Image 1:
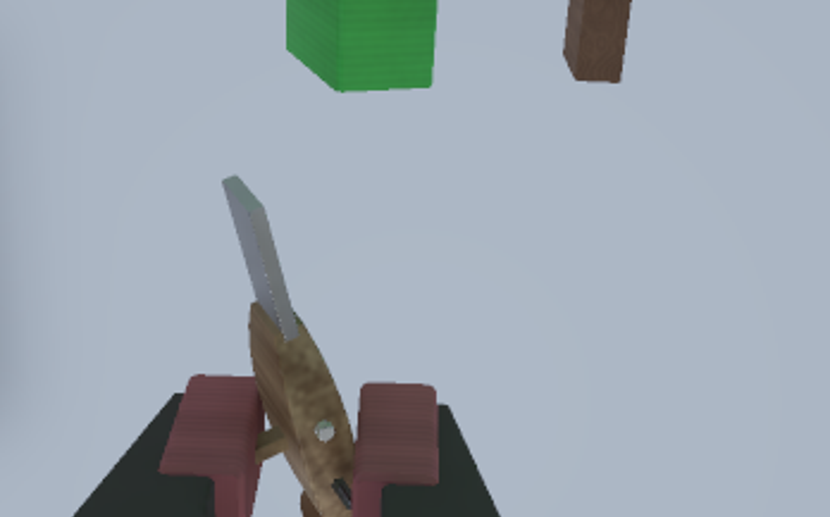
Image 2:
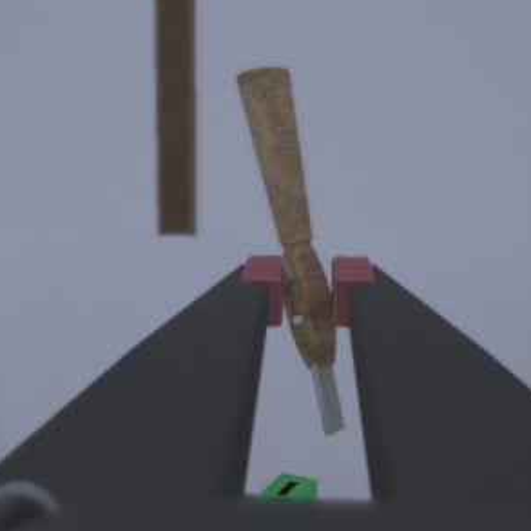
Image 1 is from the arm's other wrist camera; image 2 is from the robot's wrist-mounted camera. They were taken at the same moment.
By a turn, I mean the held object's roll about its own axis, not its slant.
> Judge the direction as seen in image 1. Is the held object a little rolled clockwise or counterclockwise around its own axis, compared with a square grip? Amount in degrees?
28° counterclockwise

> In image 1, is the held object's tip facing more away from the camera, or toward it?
toward
